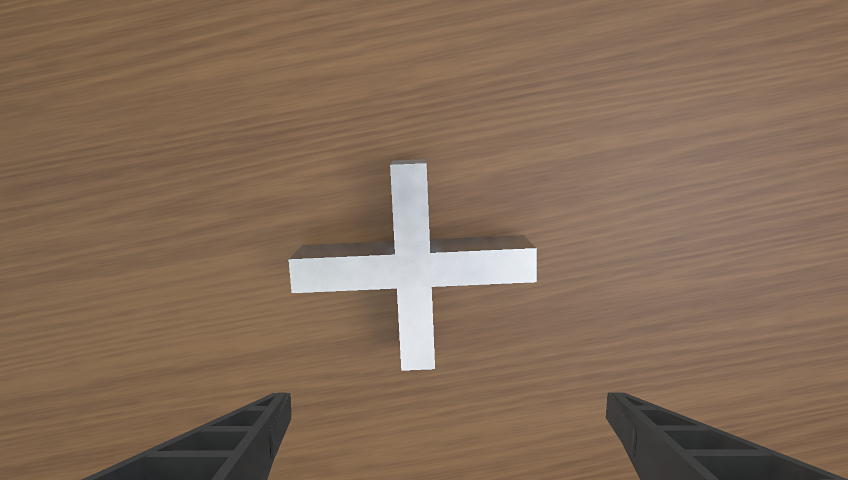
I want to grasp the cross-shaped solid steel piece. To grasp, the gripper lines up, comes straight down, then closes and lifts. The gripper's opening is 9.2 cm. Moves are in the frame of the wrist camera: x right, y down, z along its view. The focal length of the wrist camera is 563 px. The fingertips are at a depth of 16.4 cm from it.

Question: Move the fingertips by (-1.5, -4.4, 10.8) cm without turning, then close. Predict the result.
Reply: The fingers miss it, and close on air.

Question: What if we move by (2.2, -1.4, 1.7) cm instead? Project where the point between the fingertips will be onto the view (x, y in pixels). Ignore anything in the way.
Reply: (516, 345)

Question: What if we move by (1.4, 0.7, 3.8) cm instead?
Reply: (482, 392)

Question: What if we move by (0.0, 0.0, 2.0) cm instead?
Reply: (446, 387)

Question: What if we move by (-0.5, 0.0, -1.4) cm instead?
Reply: (434, 420)
